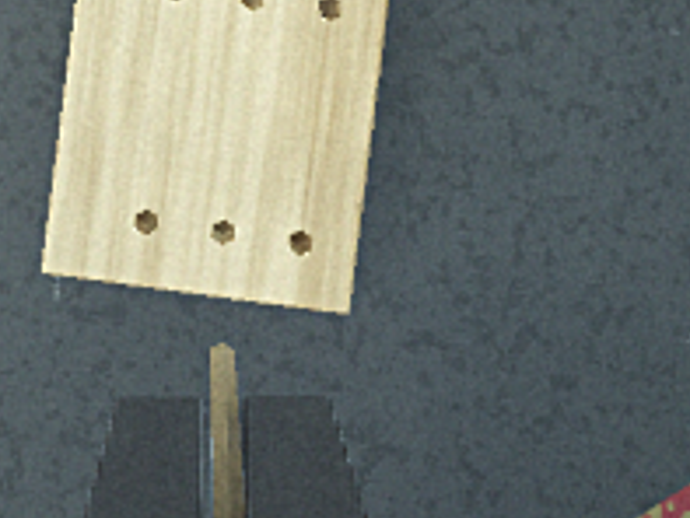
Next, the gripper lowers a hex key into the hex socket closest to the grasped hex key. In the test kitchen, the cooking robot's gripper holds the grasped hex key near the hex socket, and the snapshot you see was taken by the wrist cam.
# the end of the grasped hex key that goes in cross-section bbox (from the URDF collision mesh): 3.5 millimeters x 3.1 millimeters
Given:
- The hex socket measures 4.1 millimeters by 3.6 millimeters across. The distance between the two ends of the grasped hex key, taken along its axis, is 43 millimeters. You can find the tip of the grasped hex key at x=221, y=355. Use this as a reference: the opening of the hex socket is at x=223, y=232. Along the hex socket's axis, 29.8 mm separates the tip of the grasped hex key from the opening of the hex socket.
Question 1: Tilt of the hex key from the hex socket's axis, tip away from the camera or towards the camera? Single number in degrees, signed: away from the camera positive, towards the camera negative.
0
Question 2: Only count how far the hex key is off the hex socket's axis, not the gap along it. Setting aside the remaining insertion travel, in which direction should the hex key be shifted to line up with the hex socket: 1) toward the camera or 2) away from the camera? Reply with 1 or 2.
1
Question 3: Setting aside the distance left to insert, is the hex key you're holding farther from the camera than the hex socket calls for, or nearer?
Farther
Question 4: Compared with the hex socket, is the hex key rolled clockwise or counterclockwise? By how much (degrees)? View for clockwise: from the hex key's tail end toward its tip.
Unclear from this view: probably between 28° clockwise and 9° counterclockwise. A closer look or another angle would help.
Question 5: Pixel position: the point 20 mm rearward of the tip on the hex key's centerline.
x=225, y=450
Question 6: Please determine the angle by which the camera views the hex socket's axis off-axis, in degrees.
22
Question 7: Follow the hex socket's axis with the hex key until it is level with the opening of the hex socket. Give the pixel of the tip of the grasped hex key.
x=220, y=256
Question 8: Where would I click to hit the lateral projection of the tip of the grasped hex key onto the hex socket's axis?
x=224, y=326
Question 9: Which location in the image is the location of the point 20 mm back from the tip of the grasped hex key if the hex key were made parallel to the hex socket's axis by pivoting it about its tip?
x=222, y=451
